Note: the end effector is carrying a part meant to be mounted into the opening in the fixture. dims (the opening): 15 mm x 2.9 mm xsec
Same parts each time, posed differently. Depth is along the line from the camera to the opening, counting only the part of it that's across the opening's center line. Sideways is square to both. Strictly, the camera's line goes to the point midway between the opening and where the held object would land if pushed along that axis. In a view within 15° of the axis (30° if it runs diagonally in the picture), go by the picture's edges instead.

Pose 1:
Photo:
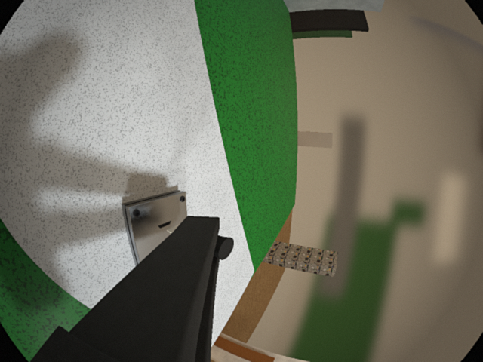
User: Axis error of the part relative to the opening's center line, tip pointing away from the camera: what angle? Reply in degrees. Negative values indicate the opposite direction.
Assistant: 0.0
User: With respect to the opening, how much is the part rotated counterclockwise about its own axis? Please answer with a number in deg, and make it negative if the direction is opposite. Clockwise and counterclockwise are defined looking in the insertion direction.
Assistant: 0.0
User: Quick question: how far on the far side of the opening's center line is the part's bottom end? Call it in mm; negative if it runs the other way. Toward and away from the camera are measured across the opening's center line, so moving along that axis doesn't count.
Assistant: 0.0

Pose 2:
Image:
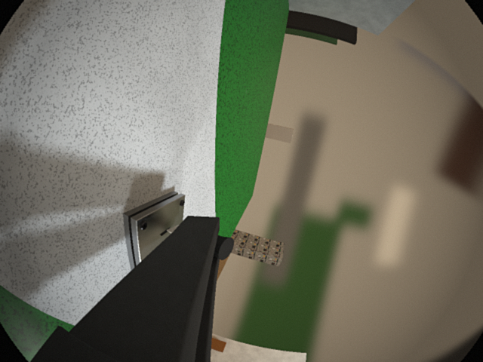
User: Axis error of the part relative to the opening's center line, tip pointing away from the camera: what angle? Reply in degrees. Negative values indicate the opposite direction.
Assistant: 18.4
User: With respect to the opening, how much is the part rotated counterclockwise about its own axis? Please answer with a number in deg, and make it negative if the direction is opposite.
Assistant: 0.0
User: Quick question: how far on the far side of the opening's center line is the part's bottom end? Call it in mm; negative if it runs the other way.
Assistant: 4.6

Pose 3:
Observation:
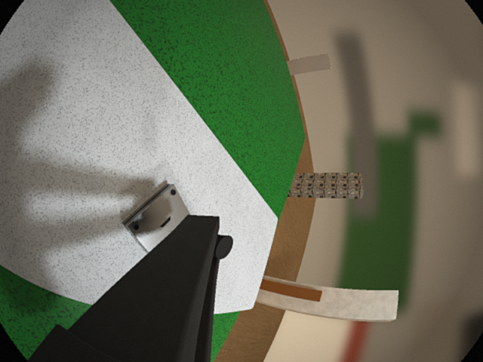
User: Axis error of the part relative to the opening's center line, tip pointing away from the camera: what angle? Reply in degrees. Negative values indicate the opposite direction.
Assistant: -1.6
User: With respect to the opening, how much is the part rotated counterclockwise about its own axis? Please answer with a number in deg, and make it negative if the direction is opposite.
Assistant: -18.3
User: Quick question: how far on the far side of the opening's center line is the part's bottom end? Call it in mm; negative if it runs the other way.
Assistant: -3.5

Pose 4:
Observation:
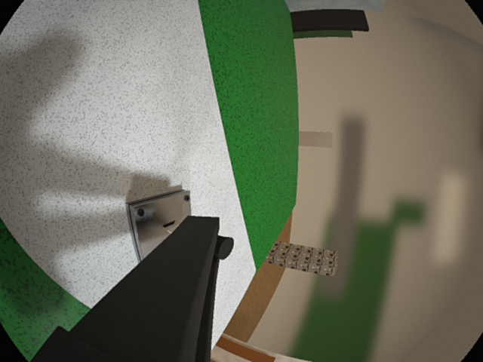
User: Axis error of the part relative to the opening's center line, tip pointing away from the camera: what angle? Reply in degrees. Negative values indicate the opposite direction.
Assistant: 0.1
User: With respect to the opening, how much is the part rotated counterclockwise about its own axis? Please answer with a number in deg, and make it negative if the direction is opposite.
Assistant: -0.1
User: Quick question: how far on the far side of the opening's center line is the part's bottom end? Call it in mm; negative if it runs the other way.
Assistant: -0.9

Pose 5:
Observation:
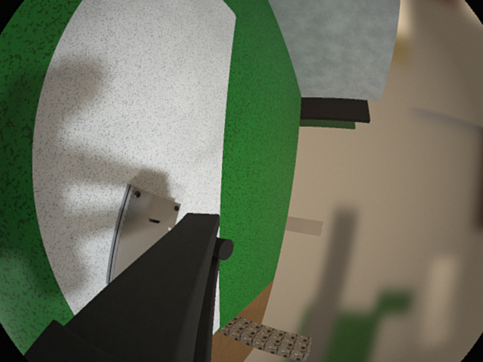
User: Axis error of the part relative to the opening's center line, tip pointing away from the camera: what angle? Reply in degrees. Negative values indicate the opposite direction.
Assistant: 0.0
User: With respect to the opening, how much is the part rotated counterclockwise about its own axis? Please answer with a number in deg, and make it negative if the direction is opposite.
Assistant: 0.0

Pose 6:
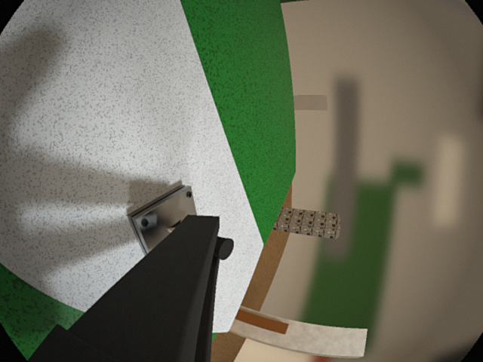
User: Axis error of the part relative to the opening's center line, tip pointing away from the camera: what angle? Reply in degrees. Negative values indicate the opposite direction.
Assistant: 0.8
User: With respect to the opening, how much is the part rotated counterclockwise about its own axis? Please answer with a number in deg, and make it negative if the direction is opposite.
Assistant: -24.7
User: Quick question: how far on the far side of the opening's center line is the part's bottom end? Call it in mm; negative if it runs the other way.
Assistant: -1.2

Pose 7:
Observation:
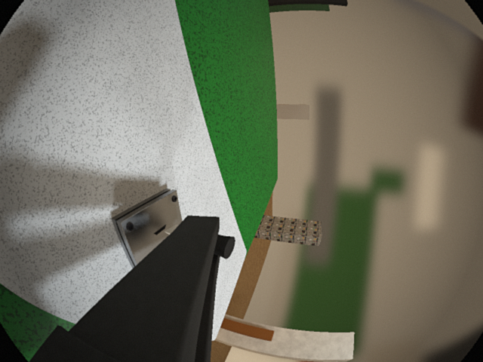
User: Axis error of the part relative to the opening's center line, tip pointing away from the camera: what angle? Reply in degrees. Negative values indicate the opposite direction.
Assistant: -1.4
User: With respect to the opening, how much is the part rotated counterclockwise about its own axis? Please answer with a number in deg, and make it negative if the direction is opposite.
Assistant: -8.7
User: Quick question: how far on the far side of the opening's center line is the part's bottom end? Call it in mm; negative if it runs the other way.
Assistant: 3.7

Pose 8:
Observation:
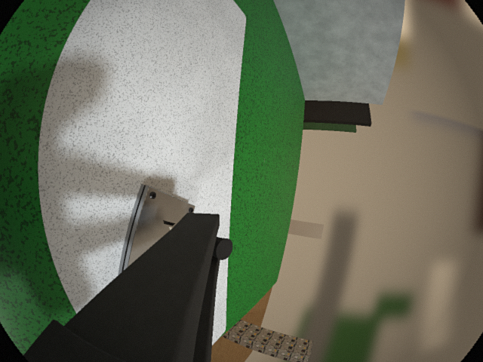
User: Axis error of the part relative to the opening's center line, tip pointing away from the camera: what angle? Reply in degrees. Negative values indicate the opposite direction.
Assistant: 4.2
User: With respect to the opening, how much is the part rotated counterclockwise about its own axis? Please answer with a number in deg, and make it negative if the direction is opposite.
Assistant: 0.4
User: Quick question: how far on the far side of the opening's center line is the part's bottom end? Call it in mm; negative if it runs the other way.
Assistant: -1.8
